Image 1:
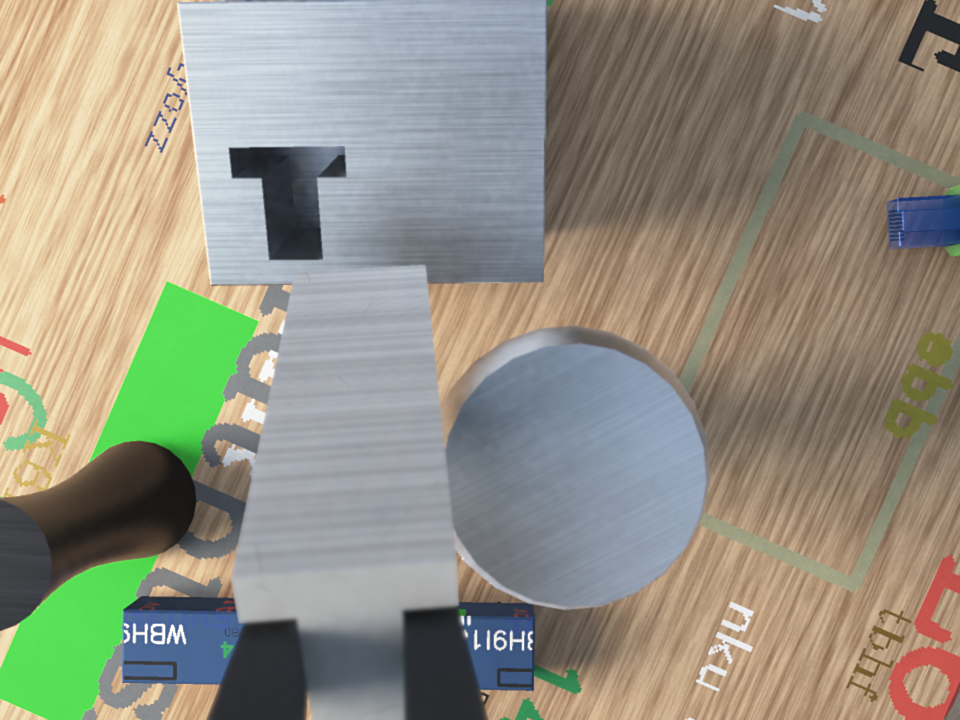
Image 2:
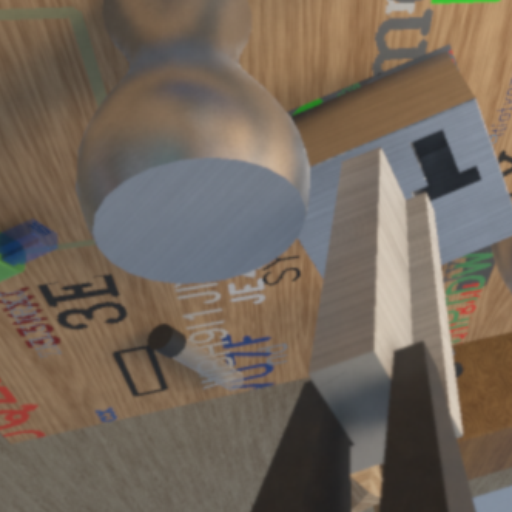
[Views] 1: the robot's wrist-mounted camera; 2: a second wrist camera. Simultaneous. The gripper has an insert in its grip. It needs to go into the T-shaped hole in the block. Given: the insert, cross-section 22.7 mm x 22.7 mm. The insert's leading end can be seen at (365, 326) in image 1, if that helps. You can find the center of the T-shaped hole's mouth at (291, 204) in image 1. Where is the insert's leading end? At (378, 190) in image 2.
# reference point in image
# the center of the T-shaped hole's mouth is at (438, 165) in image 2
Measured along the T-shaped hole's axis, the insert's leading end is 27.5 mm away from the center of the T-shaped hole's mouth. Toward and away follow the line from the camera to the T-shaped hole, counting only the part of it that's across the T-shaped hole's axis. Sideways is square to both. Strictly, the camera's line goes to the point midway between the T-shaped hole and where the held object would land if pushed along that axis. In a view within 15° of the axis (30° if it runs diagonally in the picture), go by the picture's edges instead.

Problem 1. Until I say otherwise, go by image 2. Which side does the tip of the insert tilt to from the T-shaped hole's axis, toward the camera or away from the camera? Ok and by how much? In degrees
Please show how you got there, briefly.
If it were straight, the insert would be seen about 32° from end-on
It's seen about 26° from end-on
Its rear end leans 32 - 26 = 6° toward the camera, so its tip points away from the camera
=> Away, 6°

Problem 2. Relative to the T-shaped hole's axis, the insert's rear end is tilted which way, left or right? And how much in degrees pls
Left, 6°

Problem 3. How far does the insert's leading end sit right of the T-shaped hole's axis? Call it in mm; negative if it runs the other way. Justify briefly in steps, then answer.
Tip at (378, 190), T-shaped hole at (438, 165)
Gap along the axis ≈ 27.5 mm
Pushed straight in, it lands at (367, 143)
Its miss has a component of 60.3 px left
Scale that way ≈ 3.23 px/mm
Offset = 60.3 / 3.23 = 18.7 mm
=> -18.7

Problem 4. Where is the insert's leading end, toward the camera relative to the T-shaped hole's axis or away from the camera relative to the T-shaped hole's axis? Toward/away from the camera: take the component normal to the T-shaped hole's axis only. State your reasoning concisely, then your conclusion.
Image 2: tip at (378, 190), T-shaped hole at (438, 165)
Image 1: tip at (365, 326), T-shaped hole at (291, 204)
Let g be the gap along the axis, d the offset away from image 2's camera, and s the offset to the right in image 2
s ≈ -18.7 mm
In image 2 it looks 0.0 mm out along the axis: 0.52 g + 0.85 d + 0.08 s = 0.0
In image 1 it looks 7.0 mm out along the axis: 0.28 g - 0.73 d + 0.63 s = 7.0
Solving: g = 27.6 mm, d = -15.1 mm
=> Toward

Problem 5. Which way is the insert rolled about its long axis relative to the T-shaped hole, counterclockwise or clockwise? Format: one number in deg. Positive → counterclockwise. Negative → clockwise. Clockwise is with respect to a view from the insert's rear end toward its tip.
1

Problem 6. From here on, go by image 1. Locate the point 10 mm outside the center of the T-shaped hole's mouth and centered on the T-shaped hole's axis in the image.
(281, 215)

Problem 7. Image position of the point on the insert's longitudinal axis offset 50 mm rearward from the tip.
(359, 490)

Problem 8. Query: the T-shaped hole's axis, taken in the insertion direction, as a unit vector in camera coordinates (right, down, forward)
[0.01, -0.36, 0.93]

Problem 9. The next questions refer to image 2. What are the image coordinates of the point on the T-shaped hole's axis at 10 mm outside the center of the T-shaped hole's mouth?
(444, 181)

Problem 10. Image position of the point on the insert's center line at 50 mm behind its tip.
(375, 302)

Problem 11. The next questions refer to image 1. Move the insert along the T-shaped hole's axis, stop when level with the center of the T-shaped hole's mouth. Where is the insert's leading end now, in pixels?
(381, 283)

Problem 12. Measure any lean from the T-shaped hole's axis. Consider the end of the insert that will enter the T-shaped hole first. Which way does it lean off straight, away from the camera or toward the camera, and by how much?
Toward the camera, 3°

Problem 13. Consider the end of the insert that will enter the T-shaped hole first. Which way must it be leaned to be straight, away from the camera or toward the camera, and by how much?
Away from the camera, 3°
